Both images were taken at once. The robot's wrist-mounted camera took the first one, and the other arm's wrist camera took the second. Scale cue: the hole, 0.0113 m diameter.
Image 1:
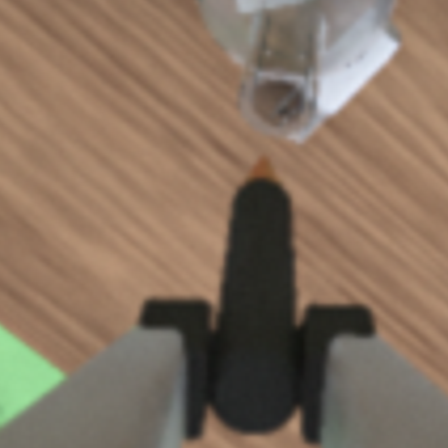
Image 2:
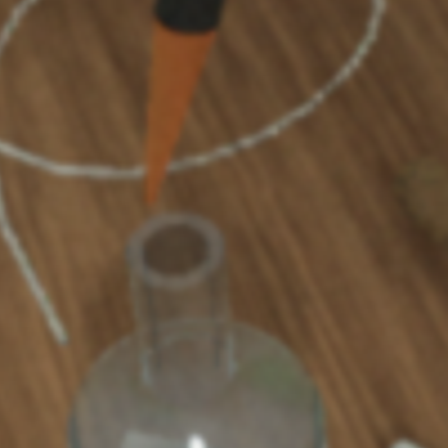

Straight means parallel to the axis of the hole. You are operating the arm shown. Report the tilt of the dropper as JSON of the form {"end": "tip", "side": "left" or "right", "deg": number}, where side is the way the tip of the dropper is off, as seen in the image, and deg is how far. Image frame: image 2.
{"end": "tip", "side": "left", "deg": 16}
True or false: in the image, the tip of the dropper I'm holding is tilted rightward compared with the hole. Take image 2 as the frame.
False
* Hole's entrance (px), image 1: (277, 103)
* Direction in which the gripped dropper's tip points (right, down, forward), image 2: [-0.17, 0.77, 0.61]
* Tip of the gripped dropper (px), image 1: (263, 159)
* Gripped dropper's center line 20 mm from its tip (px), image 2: (170, 95)
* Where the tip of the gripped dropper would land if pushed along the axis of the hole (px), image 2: (156, 261)
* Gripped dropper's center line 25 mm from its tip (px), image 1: (262, 192)
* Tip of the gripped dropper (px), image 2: (148, 201)
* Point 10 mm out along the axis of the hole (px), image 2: (170, 210)
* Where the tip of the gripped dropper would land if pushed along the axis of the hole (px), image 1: (270, 118)
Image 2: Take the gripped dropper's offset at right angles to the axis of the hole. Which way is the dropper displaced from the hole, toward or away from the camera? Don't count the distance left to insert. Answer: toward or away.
toward
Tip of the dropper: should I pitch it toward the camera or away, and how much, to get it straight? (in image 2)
Away, 14°
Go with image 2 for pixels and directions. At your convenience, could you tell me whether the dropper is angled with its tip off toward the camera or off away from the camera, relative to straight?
Toward
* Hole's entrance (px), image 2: (175, 249)
